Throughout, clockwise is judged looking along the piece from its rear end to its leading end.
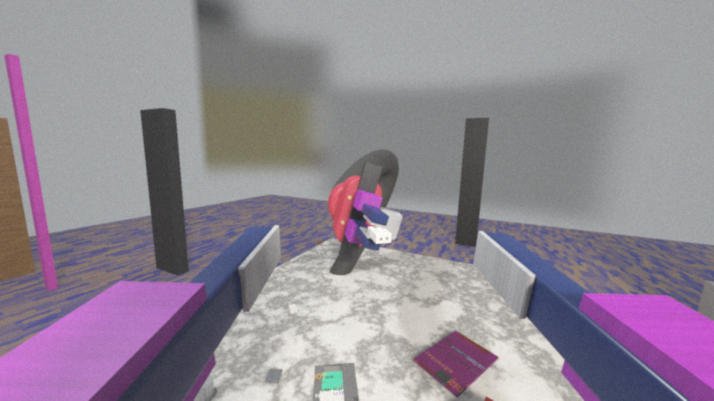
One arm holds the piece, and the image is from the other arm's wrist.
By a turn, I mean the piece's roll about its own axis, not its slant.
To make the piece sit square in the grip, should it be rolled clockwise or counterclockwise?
Counterclockwise
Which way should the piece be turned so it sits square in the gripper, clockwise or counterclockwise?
Counterclockwise
